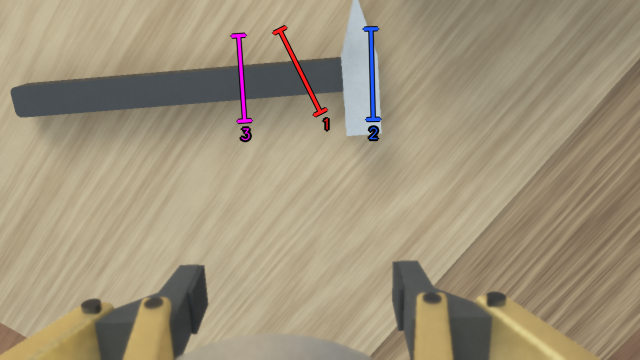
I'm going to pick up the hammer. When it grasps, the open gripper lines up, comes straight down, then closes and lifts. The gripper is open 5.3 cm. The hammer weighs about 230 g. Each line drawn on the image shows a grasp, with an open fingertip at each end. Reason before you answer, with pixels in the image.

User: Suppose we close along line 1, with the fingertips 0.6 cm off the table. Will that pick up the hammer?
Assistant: Open fingertips: (279, 30) and (320, 112)
Way in: clear.
The fingers overlap it by 0.9 cm from their tips.
Width at the pads: 2.3 cm
Once gripped, the pads press on it head-on.
Weight: about 230 g
Center of mass: (334, 79), 1.8 cm horizontally from the middle of where it's gripped
The pads can hold that.
Answer: Yes.
